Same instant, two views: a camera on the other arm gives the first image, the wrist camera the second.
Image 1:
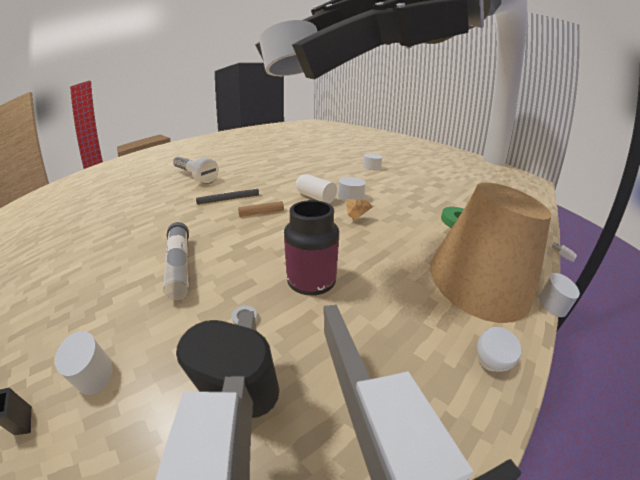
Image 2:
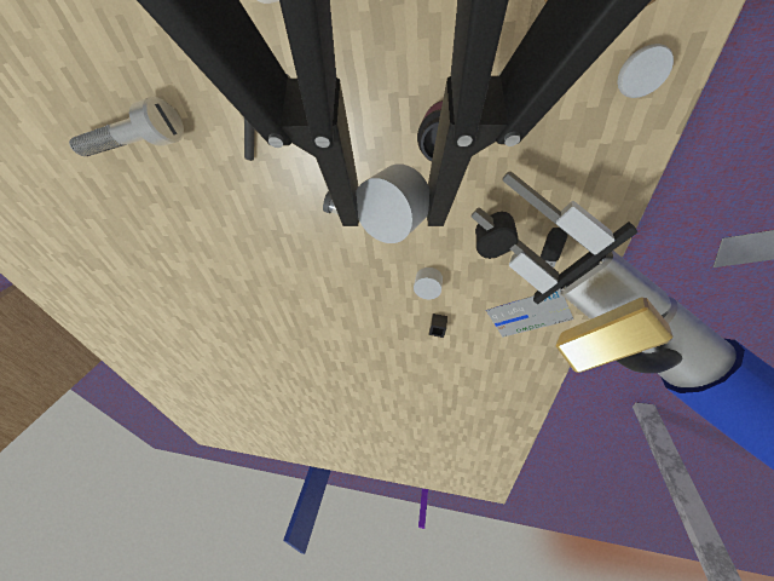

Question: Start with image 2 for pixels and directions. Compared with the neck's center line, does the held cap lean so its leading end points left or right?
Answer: Right
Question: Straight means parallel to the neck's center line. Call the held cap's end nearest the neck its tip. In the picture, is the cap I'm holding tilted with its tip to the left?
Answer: No
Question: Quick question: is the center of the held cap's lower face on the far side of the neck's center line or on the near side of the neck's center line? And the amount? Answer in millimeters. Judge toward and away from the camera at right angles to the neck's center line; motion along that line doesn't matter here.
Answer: Far side, 6.5 mm
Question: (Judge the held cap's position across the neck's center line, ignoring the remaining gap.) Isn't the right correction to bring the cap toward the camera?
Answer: Yes
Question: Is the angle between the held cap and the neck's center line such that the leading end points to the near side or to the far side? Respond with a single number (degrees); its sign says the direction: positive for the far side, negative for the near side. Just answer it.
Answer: -6
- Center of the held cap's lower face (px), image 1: [295, 65]
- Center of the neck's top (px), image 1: [311, 208]
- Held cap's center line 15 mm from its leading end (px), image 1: [289, 43]
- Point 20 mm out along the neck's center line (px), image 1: [312, 177]
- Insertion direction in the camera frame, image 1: [-0.02, 0.85, 0.53]
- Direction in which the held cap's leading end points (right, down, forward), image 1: [0.20, 0.94, 0.28]
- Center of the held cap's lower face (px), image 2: [403, 196]
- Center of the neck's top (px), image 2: [439, 143]
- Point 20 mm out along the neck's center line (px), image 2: [437, 151]
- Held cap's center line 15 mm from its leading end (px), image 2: [388, 207]
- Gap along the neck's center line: 84.5 mm
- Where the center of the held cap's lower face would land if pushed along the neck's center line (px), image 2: [421, 148]
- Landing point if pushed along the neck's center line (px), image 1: [295, 203]
